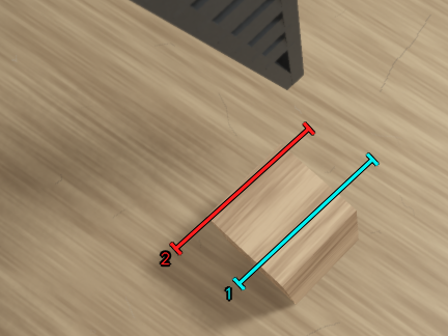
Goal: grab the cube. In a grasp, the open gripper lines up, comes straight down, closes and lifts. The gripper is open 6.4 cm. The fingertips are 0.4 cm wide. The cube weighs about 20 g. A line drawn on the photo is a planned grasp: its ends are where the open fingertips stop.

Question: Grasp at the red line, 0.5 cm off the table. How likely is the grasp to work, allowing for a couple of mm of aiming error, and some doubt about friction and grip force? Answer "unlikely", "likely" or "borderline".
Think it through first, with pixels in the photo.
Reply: Open fingertips: (175, 248) and (308, 128)
Way in: clear.
Between the pads: nothing. They close 0.7 cm to the side of it.
Answer: unlikely
